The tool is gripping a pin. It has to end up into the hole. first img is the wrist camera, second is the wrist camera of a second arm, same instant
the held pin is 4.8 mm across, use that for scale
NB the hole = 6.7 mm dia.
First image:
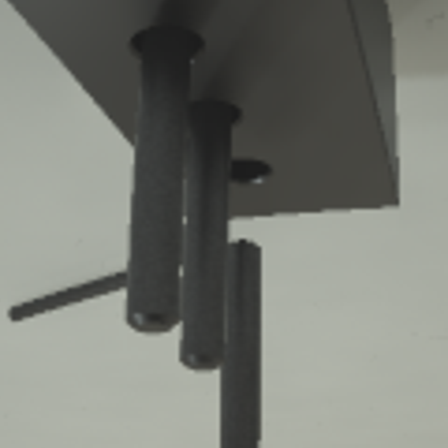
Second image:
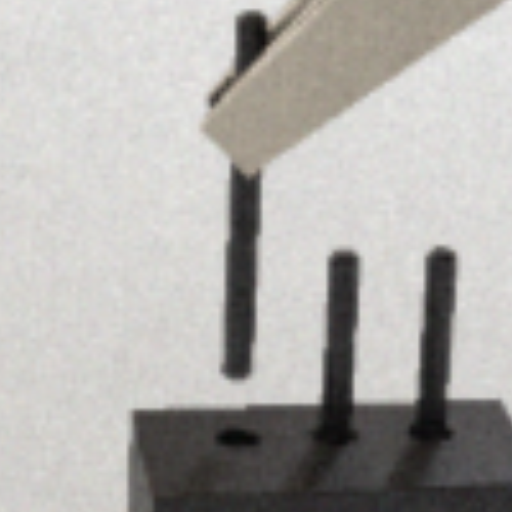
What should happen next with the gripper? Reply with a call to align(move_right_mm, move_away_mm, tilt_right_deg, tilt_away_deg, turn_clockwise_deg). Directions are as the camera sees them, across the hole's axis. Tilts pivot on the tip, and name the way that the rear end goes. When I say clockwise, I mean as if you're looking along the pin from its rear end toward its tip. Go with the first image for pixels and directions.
align(0.0, -0.6, 0, 0, 0)
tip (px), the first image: (242, 244)
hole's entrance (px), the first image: (243, 171)
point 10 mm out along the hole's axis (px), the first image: (242, 243)
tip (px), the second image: (237, 376)
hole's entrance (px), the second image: (238, 437)
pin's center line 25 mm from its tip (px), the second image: (244, 217)
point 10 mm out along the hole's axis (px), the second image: (241, 375)
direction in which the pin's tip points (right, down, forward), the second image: [-0.04, 0.96, 0.28]
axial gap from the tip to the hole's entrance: 9.9 mm
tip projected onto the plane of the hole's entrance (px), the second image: (234, 437)
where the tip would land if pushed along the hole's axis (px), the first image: (243, 173)
